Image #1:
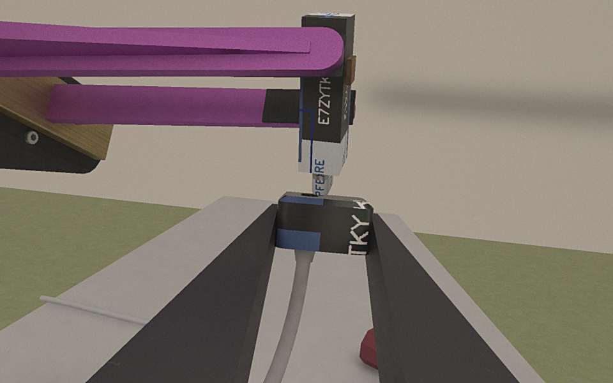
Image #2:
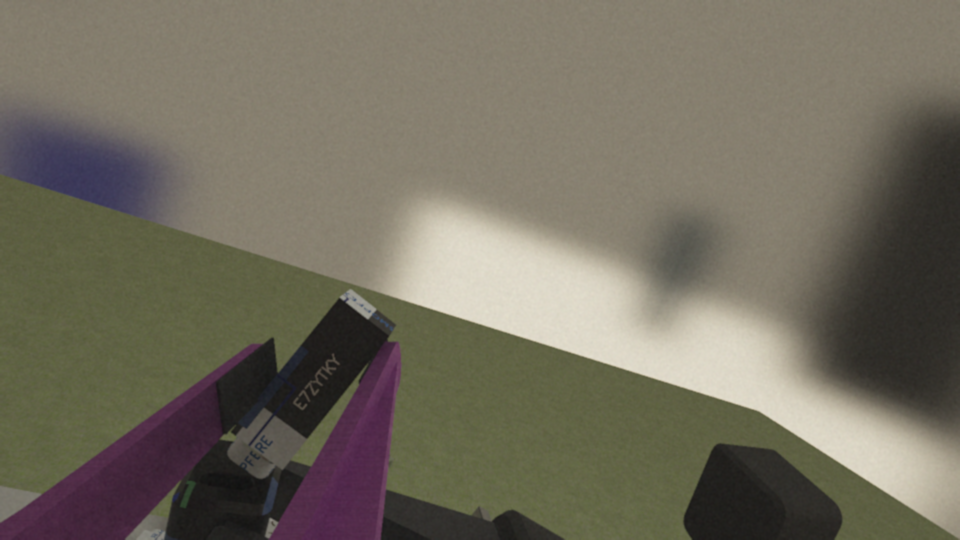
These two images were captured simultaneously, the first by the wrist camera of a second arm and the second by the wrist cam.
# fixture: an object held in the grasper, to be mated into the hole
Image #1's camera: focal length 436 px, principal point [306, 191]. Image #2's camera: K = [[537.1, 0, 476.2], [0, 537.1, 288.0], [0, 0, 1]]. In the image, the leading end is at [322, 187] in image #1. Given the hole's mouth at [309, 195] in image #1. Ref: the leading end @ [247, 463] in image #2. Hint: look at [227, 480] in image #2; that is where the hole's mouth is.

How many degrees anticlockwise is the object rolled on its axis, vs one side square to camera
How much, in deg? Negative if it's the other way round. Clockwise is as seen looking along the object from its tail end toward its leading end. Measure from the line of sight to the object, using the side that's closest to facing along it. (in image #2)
-1

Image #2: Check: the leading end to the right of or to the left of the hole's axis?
right

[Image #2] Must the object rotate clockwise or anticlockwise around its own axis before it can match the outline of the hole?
anticlockwise

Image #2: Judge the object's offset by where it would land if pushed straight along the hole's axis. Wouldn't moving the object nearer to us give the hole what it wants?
Yes

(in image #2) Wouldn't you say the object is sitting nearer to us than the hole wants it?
No

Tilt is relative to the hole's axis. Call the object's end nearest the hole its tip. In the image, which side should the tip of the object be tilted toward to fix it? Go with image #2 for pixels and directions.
Right

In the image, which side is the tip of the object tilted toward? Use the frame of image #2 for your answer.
Left
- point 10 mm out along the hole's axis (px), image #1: [312, 164]
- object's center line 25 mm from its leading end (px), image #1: [325, 111]
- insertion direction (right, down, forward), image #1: [-0.09, 0.99, 0.07]
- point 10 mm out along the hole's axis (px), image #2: [235, 444]
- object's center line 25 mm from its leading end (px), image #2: [305, 391]
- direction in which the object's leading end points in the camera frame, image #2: [-0.63, 0.76, 0.12]
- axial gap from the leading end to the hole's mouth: 2.9 mm
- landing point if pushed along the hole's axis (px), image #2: [244, 473]
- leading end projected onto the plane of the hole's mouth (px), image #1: [321, 196]

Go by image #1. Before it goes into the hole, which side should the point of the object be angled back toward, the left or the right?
It should be angled back toward the left.

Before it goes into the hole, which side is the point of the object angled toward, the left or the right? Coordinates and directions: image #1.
It's angled toward the right.
